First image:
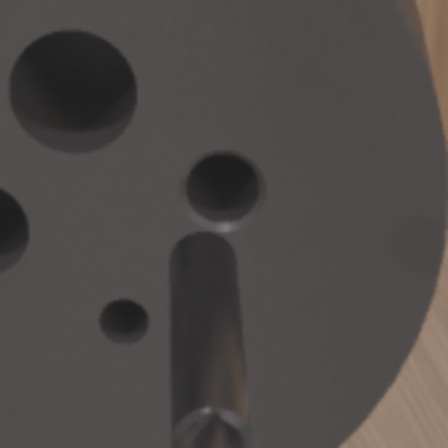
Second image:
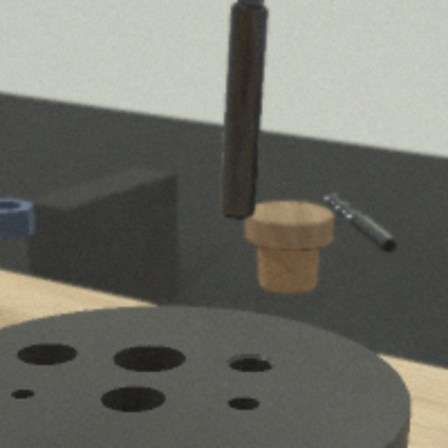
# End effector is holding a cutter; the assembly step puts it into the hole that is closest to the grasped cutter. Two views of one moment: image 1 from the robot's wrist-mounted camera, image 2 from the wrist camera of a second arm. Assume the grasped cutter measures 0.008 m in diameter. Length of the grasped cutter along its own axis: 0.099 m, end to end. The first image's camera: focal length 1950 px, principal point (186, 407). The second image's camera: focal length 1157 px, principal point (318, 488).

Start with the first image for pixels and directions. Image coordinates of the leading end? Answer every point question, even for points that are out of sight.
(202, 259)
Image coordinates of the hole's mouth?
(222, 191)
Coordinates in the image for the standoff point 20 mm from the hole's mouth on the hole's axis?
(218, 250)
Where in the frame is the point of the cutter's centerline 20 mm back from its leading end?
(206, 335)
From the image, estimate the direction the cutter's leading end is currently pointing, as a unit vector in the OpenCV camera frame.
[-0.01, -0.48, 0.88]
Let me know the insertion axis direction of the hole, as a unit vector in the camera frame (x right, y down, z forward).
[0.04, -0.47, 0.88]
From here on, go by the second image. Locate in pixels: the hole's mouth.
(251, 362)
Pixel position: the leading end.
(236, 215)
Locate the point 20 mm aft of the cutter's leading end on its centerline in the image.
(242, 124)
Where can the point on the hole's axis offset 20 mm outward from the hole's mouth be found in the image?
(252, 281)
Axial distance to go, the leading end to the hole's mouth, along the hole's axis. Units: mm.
34.1 mm
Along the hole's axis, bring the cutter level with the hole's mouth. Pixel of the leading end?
(235, 357)
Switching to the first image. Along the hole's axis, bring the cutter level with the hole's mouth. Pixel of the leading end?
(212, 156)
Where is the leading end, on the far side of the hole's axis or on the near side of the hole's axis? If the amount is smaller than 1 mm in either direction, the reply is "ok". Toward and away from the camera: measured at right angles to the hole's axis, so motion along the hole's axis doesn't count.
Near side
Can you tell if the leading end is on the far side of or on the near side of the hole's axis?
Near side
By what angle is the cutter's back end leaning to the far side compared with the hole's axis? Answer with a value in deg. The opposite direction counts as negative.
0
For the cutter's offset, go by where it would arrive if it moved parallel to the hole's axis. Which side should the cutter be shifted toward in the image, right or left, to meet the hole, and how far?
Right, 1.8 mm
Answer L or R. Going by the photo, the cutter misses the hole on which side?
L
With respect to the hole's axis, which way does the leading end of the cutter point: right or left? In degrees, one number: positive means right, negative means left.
-3
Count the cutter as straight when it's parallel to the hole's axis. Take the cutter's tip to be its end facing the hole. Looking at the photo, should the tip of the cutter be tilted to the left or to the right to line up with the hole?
To the right.
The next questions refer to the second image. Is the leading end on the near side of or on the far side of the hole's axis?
Far side
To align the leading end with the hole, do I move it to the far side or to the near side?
Near side
